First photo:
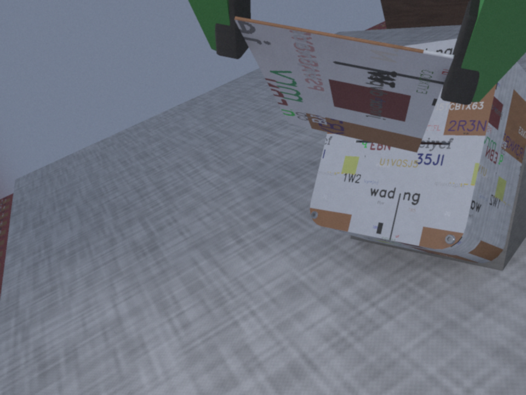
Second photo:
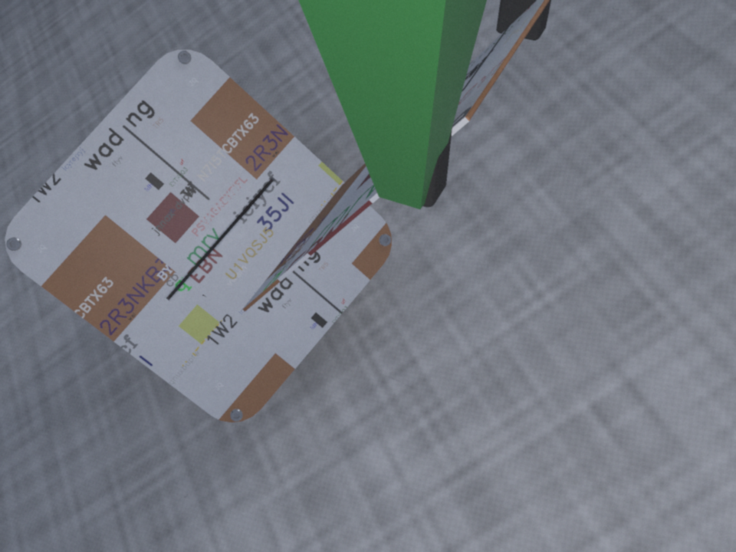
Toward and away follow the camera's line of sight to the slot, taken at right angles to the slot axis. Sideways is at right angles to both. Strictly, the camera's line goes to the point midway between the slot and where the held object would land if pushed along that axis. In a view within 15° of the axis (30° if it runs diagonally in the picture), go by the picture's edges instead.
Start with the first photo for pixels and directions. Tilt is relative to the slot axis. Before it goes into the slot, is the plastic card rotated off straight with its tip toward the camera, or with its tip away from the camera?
It's rotated with its tip away from the camera.

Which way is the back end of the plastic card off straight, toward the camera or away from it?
Toward the camera, by 31°.

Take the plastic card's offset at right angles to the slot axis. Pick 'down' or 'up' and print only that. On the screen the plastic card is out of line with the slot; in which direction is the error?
down

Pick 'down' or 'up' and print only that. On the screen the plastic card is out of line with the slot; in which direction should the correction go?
up

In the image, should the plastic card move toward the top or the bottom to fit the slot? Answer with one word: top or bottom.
top

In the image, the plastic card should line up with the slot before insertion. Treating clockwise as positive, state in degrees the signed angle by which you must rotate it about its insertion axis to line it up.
-2°

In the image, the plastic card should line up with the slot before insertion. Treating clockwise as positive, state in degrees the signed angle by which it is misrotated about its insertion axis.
+2°

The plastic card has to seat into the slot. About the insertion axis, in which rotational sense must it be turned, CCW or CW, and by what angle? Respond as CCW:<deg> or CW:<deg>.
CCW:2

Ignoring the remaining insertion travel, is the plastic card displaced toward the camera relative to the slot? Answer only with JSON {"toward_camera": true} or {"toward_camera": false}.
{"toward_camera": true}

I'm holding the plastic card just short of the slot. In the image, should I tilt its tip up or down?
Up

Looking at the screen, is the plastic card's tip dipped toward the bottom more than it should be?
Yes
